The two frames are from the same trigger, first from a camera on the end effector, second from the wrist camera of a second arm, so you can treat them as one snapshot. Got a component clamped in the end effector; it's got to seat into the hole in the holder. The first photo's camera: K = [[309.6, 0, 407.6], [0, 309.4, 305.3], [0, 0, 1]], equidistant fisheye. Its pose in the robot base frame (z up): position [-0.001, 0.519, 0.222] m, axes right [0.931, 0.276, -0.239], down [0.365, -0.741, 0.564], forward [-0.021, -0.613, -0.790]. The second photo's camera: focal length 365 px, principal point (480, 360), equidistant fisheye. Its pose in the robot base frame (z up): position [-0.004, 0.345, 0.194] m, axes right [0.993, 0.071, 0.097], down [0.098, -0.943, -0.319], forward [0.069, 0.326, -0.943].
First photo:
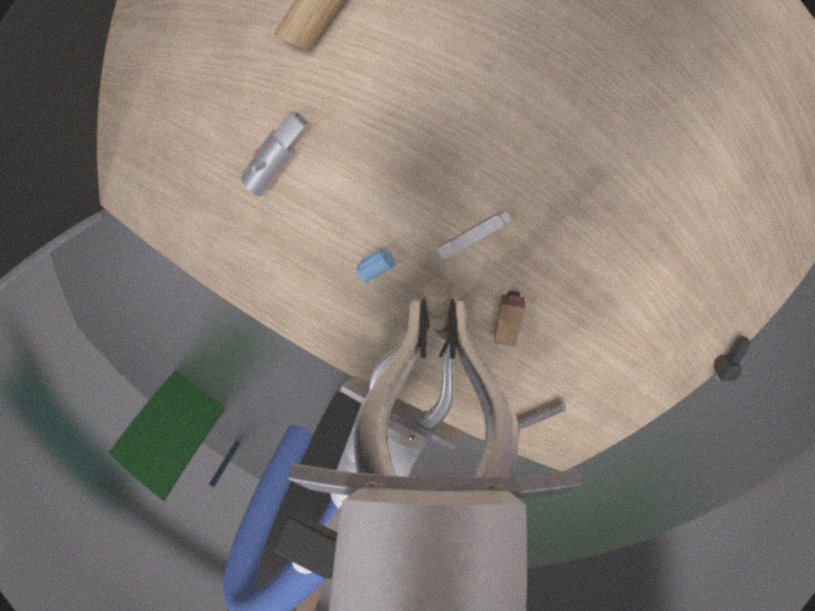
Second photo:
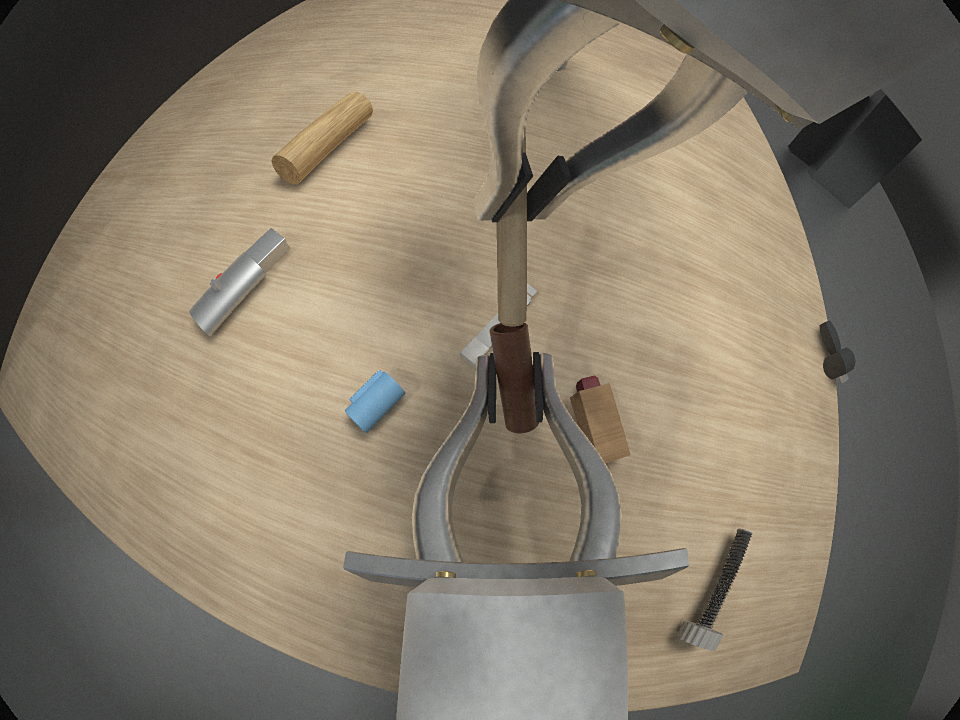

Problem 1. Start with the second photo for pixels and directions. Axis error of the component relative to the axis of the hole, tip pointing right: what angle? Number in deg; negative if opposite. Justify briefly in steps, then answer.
Tip at (512, 322)
30 mm back along its center line: (512, 241)
If it were straight, that would be at (499, 242)
The difference has a component of 12.3 px right
At about 2.89 px/mm, that's 12.3 / 2.89 = 4.3 mm
Its back end leans asin(4.3 / 30) = 8° that way, so its tip points left
Answer: -8

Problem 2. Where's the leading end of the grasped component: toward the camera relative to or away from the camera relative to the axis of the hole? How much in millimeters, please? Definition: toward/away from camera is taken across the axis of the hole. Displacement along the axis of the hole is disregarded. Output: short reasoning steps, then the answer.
The second photo: tip at (512, 322), hole at (508, 327)
The first photo: tip at (438, 321), hole at (438, 316)
Let g be the gap along the axis, d the offset away from the second photo's camera, and s the offset to the right in the second photo
s ≈ 1.6 mm
In the second photo it looks 1.3 mm out along the axis: 0.95 g + 0.33 d = 1.3
In the first photo it looks -1.7 mm across the axis (right is positive): 0.79 d + 0.62 s = -1.7
Solving: g = 2.6 mm, d = -3.4 mm
Answer: Toward, 3.4 mm

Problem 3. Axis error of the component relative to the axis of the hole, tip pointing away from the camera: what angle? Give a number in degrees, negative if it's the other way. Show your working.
If it were straight, the component would be seen about 71° from end-on
It's seen about 72° from end-on
Its back end leans 72 - 71 = 1° away from the camera, so its tip points toward the camera
Answer: -1
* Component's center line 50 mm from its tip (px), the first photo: (438, 303)
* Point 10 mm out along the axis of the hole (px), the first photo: (436, 312)
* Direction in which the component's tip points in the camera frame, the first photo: [0.09, 0.21, 0.97]
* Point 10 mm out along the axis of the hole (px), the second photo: (504, 301)
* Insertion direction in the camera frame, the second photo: [0.17, 0.90, 0.40]
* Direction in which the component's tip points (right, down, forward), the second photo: [0.03, 0.91, 0.41]
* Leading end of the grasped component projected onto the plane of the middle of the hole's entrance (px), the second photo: (513, 329)
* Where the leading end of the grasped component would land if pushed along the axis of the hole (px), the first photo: (438, 322)
